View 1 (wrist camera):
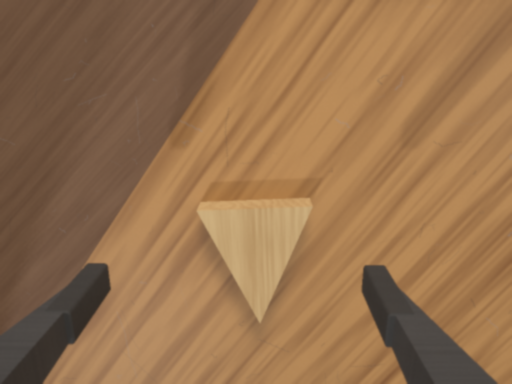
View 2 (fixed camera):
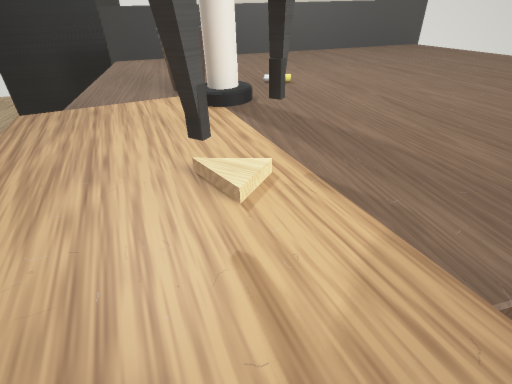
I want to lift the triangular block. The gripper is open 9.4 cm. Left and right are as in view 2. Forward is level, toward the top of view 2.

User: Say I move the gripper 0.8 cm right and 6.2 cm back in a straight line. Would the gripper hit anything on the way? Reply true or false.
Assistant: false
